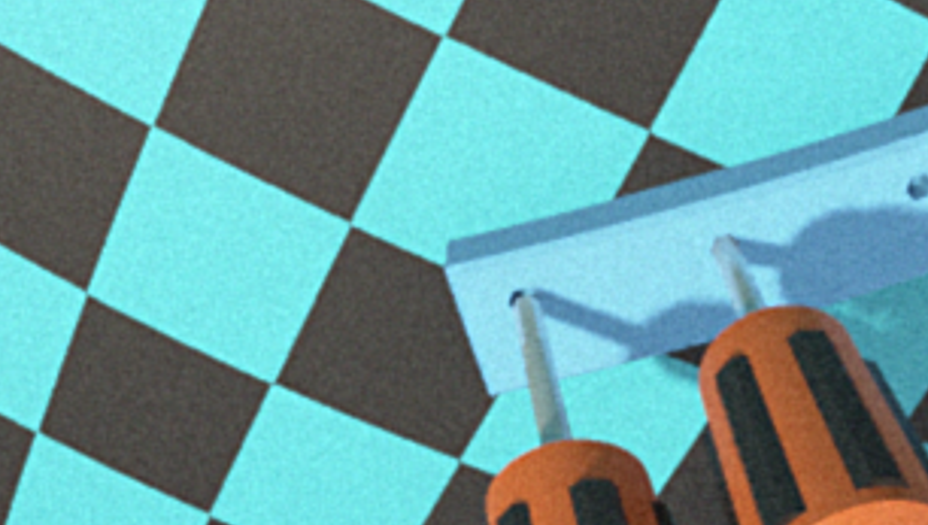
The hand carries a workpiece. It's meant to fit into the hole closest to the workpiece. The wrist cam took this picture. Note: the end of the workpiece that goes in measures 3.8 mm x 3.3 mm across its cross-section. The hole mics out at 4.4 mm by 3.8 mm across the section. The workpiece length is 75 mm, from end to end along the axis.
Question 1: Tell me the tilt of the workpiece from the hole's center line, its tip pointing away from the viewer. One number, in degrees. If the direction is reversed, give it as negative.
-6.9
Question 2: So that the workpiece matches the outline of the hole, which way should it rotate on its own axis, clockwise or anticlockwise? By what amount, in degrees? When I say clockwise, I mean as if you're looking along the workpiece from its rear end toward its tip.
Hard to tell from this view: somewhere between 6.0° clockwise and 24.0° anticlockwise. I'd look again from closer, or from another side.
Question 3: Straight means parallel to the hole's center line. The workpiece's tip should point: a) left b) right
b
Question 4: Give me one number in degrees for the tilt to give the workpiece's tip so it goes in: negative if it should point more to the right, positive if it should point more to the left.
-5.6°
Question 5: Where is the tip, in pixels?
(526, 304)
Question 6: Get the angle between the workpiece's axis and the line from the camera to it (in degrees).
36.6°
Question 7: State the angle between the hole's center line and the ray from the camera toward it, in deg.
29.1°
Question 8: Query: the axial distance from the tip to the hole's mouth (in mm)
2.4 mm
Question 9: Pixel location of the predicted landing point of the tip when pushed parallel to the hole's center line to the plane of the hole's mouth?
(525, 296)
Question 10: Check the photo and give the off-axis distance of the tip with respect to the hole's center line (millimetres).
0.8 mm
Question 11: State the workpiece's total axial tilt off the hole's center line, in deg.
8.9°
